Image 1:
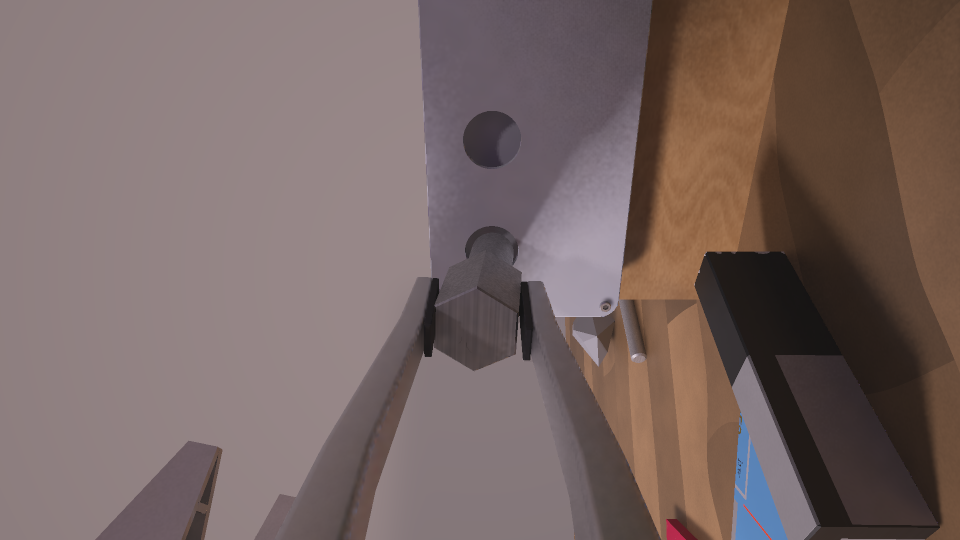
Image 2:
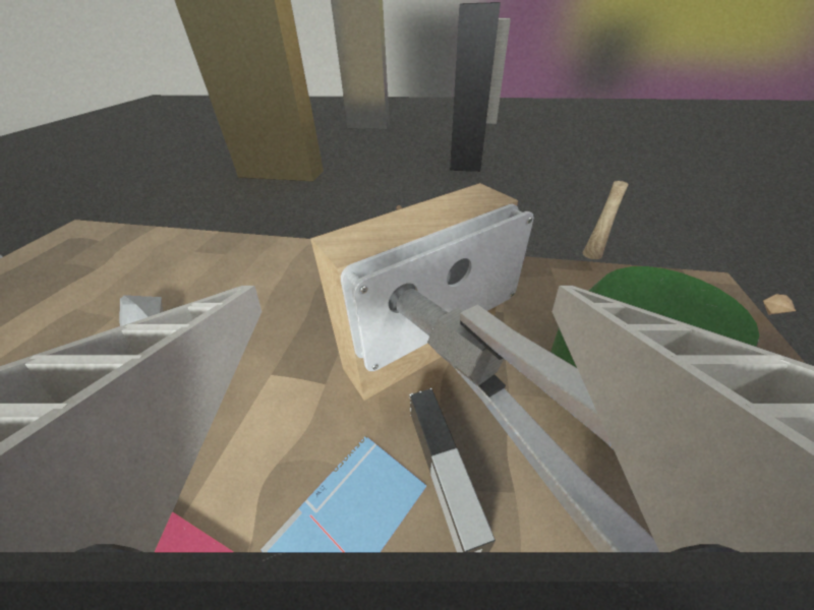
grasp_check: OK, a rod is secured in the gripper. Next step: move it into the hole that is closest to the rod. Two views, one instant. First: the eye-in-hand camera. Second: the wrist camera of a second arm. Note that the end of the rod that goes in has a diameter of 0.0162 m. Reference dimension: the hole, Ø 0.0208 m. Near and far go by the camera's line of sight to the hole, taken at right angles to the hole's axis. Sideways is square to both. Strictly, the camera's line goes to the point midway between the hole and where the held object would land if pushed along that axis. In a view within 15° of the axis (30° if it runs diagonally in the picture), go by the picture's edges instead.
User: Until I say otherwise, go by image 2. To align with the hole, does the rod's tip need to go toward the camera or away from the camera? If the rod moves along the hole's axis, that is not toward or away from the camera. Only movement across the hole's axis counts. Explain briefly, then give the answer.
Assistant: Image 2: tip at (406, 300), hole at (403, 298)
Image 1: tip at (492, 251), hole at (491, 251)
Let g be the gap along the axis, d the offset away from image 2's camera, and s the offset downward in image 2
s ≈ -0.4 mm
In image 2 it looks 1.9 mm out along the axis: 0.76 g + 0.65 d = 1.9
In image 1 it looks 0.4 mm across the axis (right is positive): 0.86 d + 0.52 s = 0.4
Solving: g = 1.9 mm, d = 0.7 mm
So: Toward
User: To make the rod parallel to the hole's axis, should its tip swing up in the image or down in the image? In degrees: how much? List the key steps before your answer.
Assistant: Tip at (406, 300)
50 mm back along its center line: (467, 345)
If it were straight, that would be at (462, 354)
The difference has a component of 9.7 px up in the image
At about 2.05 px/mm, that's 9.7 / 2.05 = 4.7 mm
Its rear end leans asin(4.7 / 50) = 5° that way, so its tip points down in the image
So: 5 degrees up
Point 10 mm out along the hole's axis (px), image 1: (491, 261)
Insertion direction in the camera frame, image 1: [0.02, -0.44, 0.90]
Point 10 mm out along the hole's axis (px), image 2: (413, 307)
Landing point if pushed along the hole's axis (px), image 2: (404, 298)
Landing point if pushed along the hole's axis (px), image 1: (492, 249)
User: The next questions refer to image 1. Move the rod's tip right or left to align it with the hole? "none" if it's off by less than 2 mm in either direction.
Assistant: none
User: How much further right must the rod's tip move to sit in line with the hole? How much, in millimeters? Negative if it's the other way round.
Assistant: -0.4
